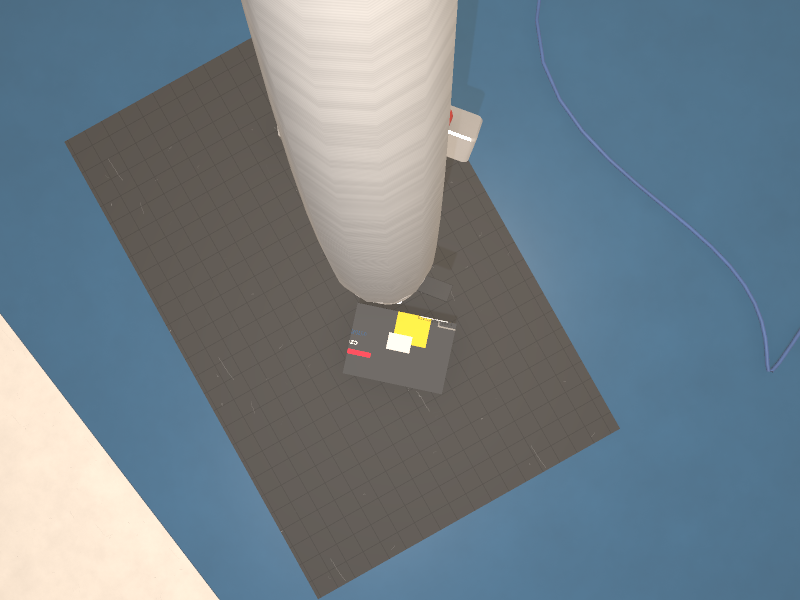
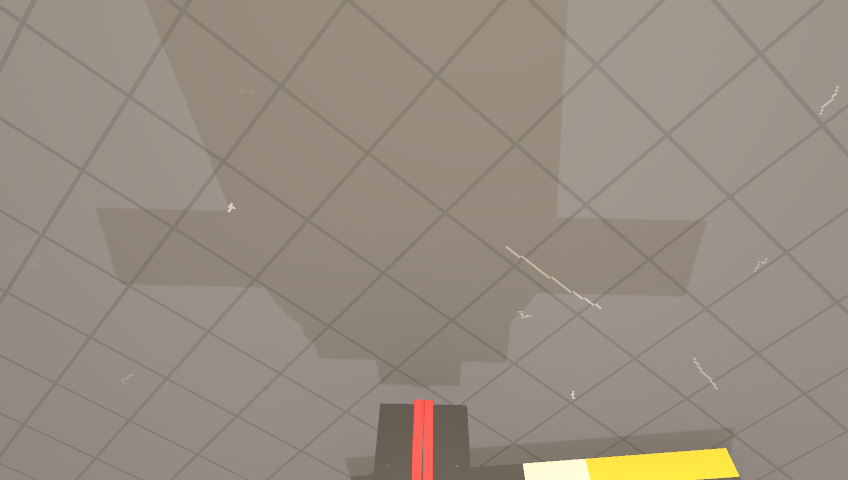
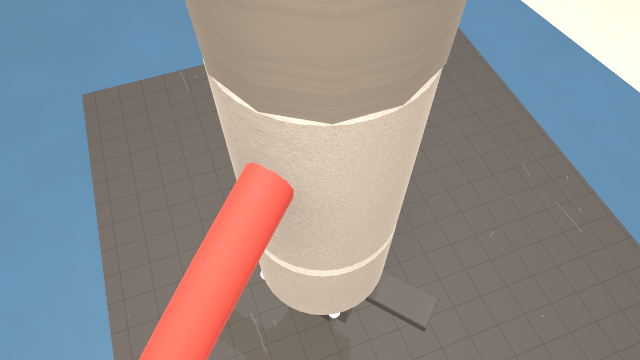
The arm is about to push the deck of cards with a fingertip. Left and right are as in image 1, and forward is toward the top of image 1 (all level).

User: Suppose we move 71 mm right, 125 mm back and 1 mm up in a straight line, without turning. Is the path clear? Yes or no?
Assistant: No
